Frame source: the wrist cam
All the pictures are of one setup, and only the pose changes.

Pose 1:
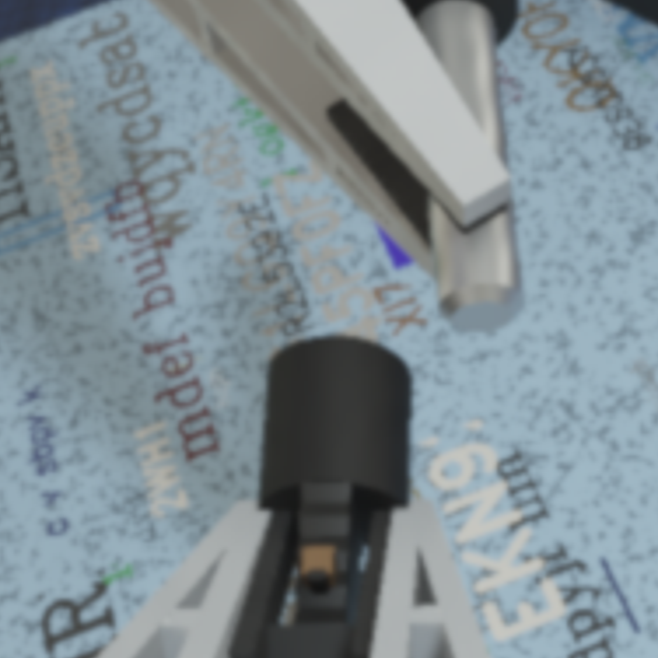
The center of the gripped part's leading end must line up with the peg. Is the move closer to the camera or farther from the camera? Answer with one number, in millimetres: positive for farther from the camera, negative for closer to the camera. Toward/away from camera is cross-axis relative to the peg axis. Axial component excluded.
-5.1
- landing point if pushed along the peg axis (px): [339, 349]
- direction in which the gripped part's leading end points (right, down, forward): [-0.02, -0.90, 0.44]

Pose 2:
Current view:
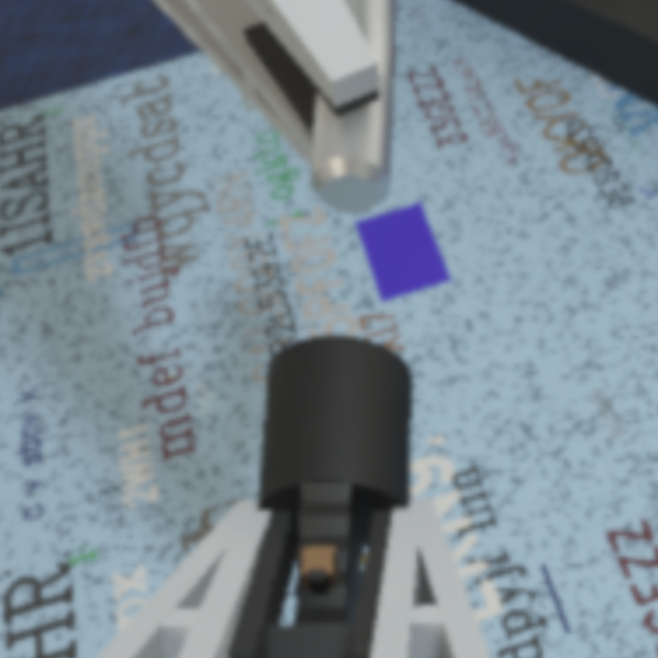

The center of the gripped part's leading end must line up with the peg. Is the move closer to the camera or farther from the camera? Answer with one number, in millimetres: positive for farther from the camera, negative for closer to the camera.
-0.3
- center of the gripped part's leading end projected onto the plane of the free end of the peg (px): [349, 195]
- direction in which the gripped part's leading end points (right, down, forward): [-0.02, -0.90, 0.44]

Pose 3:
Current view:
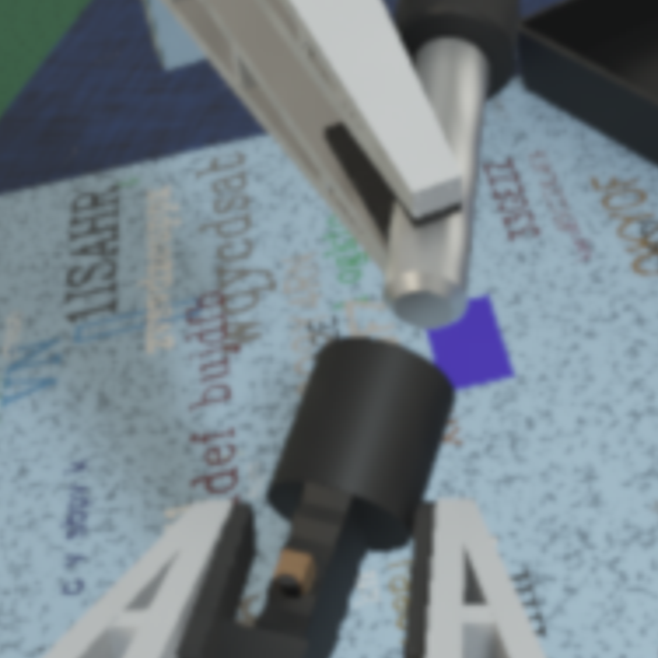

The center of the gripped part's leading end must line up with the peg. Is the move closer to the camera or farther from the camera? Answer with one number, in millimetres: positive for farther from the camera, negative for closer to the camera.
-2.0
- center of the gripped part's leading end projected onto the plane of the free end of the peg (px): [395, 317]
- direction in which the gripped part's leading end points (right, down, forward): [0.25, -0.89, 0.38]

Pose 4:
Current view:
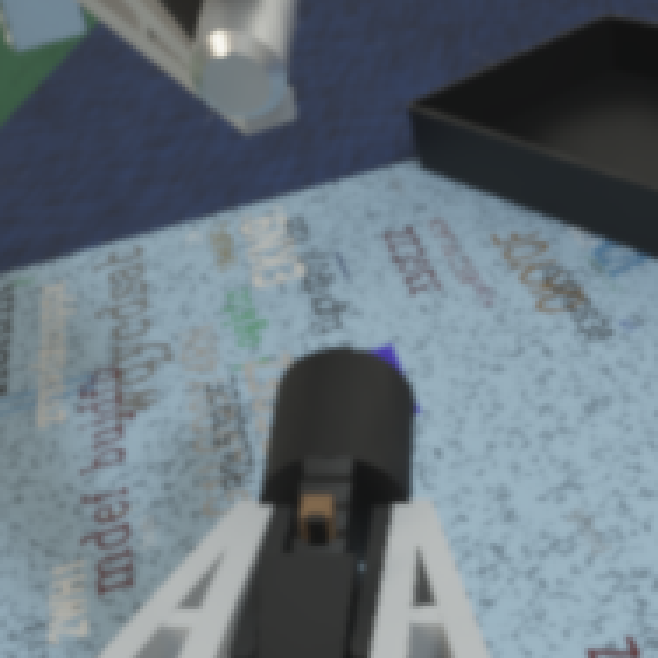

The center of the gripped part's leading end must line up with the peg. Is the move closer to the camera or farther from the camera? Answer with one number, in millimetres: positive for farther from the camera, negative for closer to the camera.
-30.6
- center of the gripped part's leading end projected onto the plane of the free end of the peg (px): [352, 328]
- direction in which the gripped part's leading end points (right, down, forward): [-0.02, -0.73, 0.68]
